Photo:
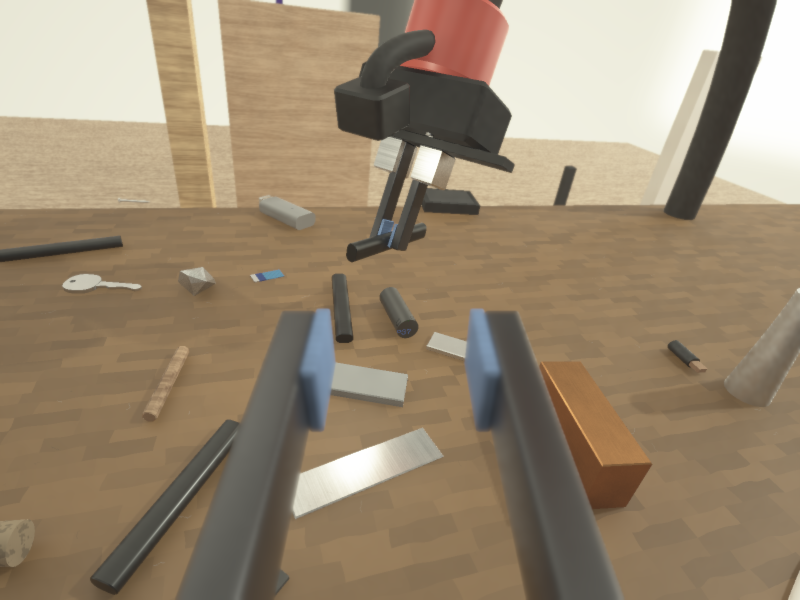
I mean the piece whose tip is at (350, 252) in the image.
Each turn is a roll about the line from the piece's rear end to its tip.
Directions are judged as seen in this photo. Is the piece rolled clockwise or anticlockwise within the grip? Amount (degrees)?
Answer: clockwise, 0.8°
